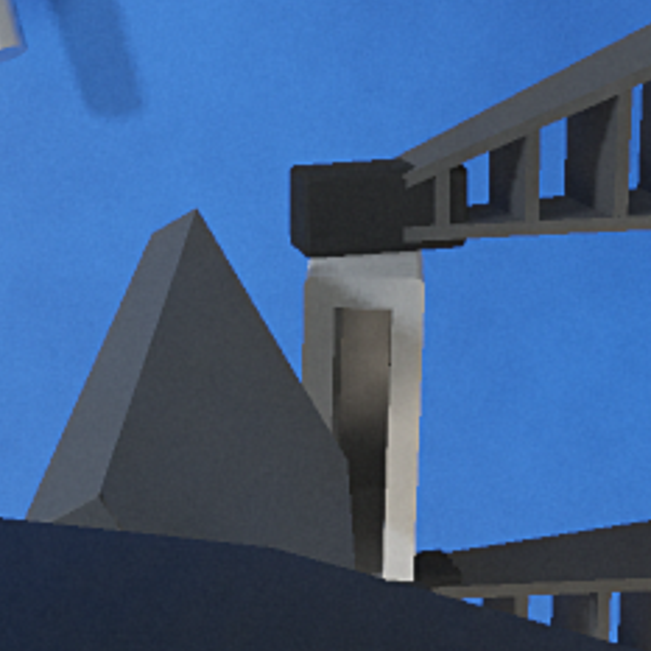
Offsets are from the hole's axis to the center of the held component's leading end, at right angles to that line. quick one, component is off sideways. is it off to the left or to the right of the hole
to the left

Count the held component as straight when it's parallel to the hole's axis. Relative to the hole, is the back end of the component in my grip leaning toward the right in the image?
Yes

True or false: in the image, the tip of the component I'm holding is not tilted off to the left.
False

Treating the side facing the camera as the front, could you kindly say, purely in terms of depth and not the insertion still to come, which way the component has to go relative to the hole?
Toward the back

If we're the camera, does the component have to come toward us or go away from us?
away from us

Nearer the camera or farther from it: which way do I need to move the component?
Farther from it.

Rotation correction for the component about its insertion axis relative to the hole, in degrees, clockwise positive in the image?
+30

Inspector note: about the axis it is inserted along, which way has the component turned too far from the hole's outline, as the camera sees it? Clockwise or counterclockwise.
counterclockwise
